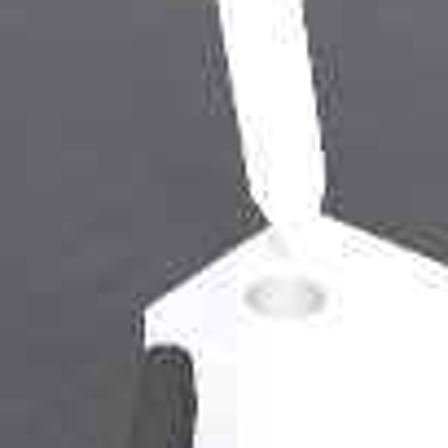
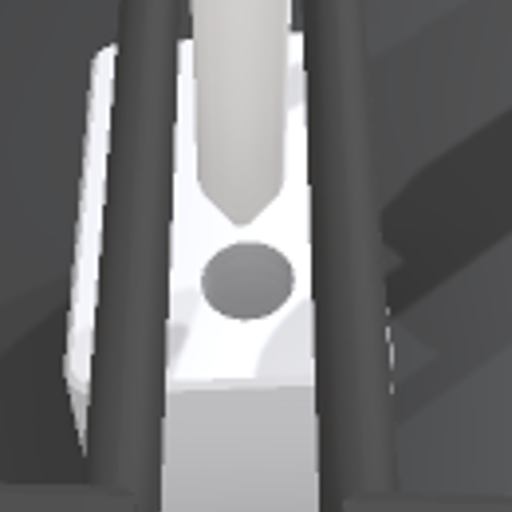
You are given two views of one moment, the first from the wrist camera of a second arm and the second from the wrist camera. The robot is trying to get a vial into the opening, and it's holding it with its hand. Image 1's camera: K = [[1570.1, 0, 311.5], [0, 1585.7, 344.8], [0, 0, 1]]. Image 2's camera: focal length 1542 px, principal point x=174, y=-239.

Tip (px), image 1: x=297, y=245
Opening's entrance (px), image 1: x=285, y=296
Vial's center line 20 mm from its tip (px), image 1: x=278, y=122
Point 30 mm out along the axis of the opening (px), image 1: x=288, y=116
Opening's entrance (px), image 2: x=247, y=279
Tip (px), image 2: x=240, y=217
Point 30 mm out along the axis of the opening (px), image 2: x=229, y=118
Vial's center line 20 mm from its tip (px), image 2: x=241, y=124
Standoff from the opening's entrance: 9.7 mm
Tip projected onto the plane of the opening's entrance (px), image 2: x=246, y=267
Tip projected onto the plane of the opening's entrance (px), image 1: x=296, y=301
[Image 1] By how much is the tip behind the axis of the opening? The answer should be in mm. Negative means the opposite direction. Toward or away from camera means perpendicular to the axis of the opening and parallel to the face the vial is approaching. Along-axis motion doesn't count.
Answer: -1.1
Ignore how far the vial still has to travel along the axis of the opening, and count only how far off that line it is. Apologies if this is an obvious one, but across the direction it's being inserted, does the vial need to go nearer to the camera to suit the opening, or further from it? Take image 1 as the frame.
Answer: further
